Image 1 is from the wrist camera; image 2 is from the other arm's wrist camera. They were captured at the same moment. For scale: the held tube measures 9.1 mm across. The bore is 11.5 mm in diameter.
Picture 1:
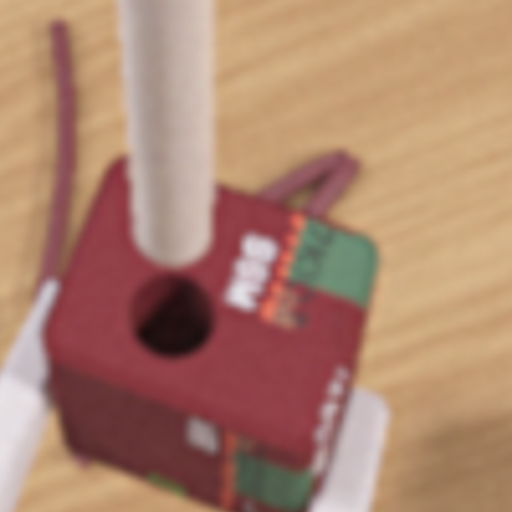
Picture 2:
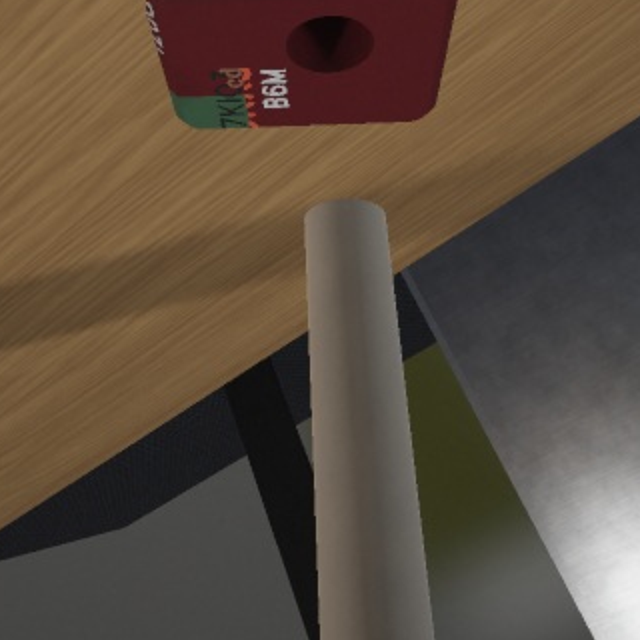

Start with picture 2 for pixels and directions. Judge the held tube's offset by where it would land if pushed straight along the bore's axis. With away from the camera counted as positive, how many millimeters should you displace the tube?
-2 mm

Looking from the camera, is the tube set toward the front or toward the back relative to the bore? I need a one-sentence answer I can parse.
It is set toward the back.

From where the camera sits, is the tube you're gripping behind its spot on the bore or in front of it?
Behind
